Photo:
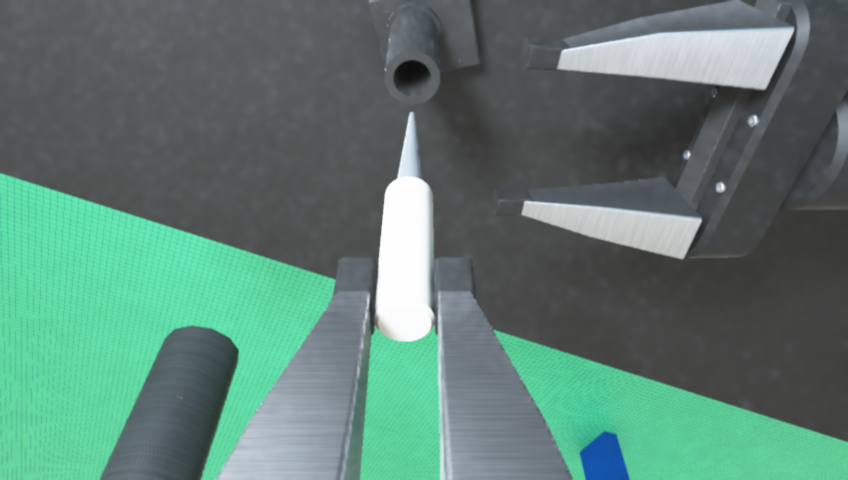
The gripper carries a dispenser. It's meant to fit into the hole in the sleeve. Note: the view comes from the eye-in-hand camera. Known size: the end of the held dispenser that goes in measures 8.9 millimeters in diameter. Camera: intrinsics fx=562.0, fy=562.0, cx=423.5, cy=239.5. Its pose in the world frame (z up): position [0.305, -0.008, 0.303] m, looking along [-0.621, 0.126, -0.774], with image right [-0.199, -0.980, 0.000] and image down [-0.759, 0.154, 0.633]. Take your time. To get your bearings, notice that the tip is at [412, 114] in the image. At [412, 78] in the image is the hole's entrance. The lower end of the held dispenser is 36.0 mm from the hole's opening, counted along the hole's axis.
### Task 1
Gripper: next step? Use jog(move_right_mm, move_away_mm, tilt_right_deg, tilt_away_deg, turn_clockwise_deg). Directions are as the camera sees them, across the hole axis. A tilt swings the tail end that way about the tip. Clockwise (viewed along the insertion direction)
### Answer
jog(-0.5, 1.3, 0, 0, 0)
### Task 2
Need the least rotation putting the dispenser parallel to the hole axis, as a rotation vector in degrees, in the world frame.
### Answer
[0, 0, 0]
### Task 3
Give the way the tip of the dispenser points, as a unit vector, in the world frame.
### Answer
[0.00, 0.00, -1.00]
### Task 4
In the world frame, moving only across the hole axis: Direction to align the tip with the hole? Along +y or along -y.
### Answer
+y
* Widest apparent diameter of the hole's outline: 38 px
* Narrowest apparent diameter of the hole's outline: 36 px
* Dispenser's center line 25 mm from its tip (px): [410, 147]
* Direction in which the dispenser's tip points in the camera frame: [0.00, -0.63, 0.77]
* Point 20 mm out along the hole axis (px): [411, 98]
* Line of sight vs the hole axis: 23°
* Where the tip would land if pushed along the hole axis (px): [413, 75]
